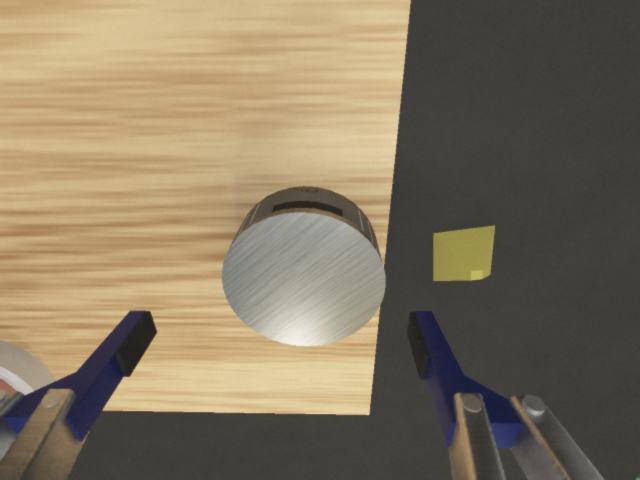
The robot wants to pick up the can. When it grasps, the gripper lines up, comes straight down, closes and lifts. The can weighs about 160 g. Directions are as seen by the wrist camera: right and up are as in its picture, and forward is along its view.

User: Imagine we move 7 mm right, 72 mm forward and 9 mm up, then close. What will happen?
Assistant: It's held firmly, and lifts cleanly.

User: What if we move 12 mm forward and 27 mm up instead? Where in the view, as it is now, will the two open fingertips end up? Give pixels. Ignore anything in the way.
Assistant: (169, 245) and (400, 244)

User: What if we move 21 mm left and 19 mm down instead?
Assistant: (96, 373) and (348, 375)
